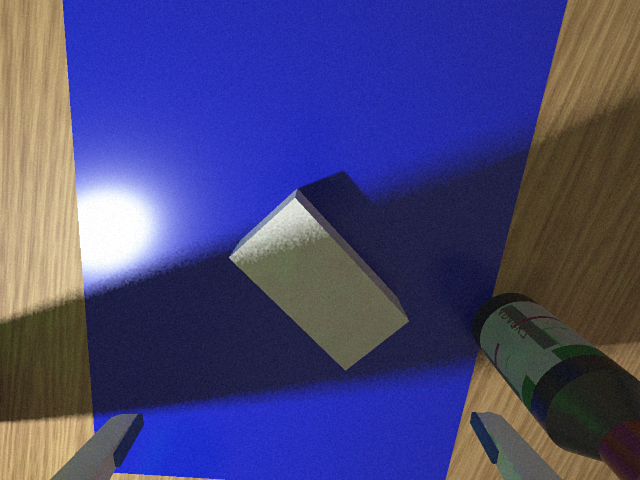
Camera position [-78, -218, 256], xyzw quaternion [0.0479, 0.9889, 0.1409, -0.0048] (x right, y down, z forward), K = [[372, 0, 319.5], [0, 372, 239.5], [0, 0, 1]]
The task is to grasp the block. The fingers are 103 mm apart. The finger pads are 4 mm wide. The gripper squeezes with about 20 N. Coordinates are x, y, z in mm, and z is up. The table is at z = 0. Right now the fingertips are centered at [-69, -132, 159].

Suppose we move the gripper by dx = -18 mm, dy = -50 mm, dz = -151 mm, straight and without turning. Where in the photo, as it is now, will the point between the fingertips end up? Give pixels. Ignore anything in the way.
[329, 187]

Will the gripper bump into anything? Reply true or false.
false

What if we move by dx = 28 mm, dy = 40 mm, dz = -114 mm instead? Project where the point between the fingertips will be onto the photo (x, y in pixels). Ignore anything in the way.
[273, 341]

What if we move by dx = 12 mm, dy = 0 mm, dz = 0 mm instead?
[271, 421]

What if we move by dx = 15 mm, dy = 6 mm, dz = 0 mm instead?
[263, 437]

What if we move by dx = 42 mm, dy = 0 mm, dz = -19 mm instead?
[194, 390]

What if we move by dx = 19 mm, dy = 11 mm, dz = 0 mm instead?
[255, 450]

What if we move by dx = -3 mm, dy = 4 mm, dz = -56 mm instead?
[316, 335]

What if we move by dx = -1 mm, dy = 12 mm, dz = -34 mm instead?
[314, 381]

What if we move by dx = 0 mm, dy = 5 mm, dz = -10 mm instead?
[310, 409]
